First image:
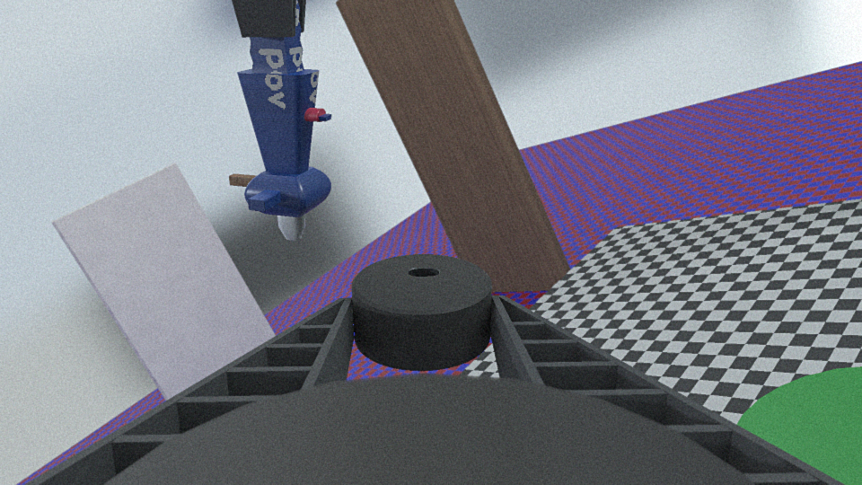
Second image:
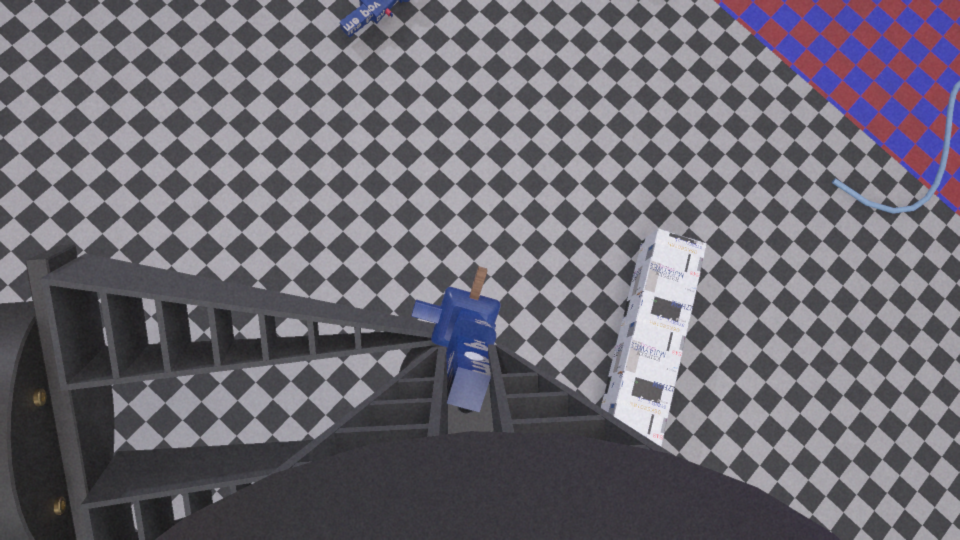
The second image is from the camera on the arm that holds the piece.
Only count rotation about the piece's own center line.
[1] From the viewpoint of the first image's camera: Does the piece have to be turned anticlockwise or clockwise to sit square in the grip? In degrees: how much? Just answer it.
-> 19.2° anticlockwise
